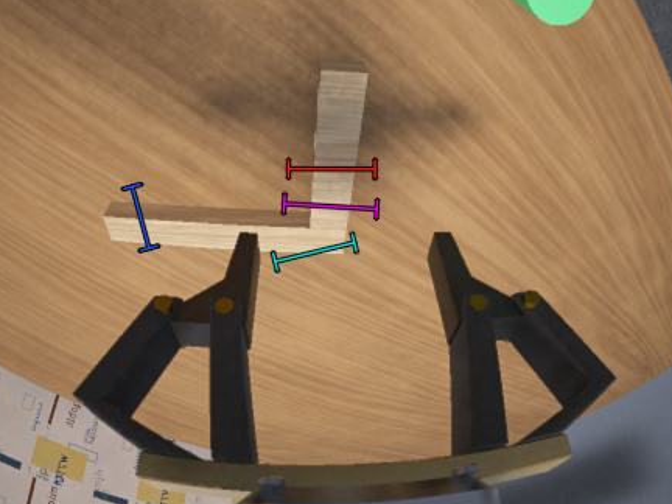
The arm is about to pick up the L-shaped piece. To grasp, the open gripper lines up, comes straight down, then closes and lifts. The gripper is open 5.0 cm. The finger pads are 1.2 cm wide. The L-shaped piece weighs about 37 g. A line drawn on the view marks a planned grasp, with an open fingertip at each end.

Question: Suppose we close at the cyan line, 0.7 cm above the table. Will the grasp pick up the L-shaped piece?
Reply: No
